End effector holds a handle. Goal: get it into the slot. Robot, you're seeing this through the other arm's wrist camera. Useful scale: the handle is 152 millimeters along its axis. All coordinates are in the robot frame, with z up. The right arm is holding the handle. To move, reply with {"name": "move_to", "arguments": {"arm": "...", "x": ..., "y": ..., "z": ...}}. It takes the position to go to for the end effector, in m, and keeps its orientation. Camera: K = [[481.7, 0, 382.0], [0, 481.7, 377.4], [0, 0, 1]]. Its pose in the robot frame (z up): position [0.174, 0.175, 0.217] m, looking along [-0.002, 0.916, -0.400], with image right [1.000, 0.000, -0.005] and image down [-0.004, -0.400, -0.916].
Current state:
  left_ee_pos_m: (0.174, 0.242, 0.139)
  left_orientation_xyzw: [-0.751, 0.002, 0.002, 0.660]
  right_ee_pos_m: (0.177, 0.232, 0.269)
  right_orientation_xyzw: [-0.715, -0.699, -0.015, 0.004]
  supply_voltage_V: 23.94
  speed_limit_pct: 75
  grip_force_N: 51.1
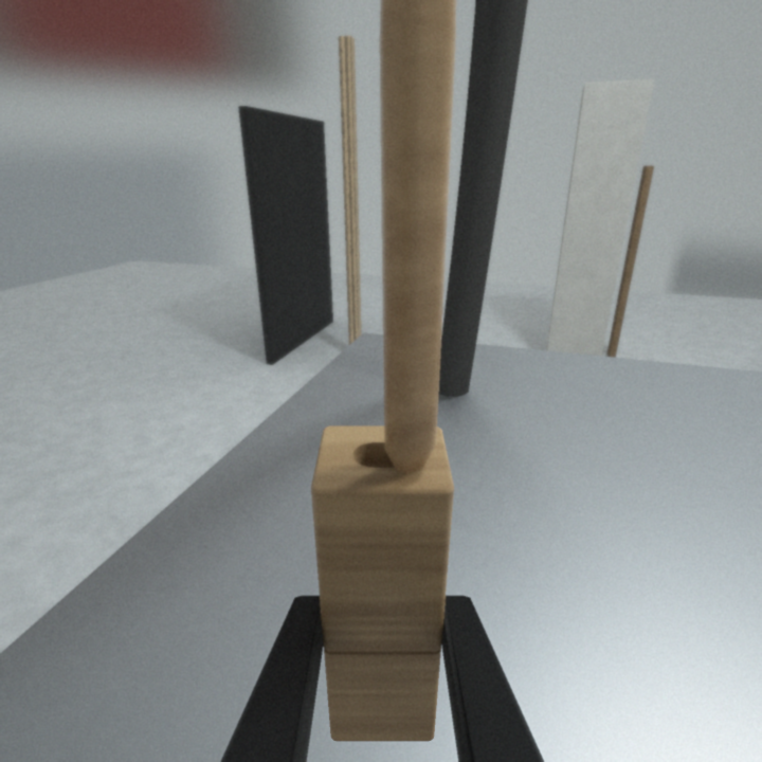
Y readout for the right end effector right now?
0.232 m

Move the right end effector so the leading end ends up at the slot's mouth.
{"name": "move_to", "arguments": {"arm": "right", "x": 0.173, "y": 0.235, "z": 0.269}}

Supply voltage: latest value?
23.94 V
